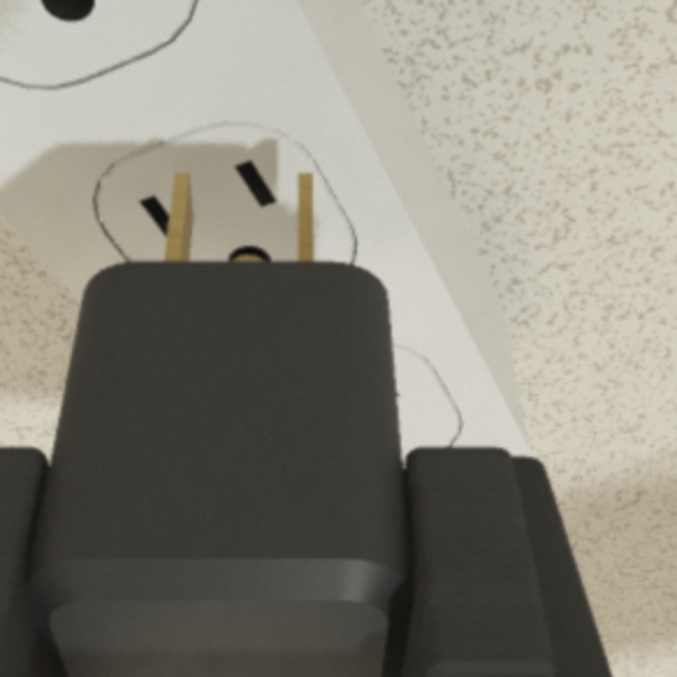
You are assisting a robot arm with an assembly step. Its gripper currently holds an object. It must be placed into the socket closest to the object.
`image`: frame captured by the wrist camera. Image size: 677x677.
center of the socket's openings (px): (228, 230)
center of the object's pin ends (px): (246, 229)
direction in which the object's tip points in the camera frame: [0.00, -0.71, 0.70]
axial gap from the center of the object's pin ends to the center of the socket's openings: 9.7 mm
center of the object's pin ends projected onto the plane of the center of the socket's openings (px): (249, 172)

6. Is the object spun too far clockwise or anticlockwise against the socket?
clockwise

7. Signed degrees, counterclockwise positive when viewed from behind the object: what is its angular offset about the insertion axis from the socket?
-25

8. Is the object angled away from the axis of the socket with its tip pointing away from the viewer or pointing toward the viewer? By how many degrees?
0°

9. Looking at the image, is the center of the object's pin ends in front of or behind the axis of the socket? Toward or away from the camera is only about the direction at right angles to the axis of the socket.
in front

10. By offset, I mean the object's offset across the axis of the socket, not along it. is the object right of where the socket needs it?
yes

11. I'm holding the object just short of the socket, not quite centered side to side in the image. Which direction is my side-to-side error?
Rightward.
